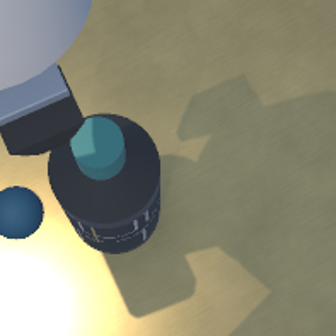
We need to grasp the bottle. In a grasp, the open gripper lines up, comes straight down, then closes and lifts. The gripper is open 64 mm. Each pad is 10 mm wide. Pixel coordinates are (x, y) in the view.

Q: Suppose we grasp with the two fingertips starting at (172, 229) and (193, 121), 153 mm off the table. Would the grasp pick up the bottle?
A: No
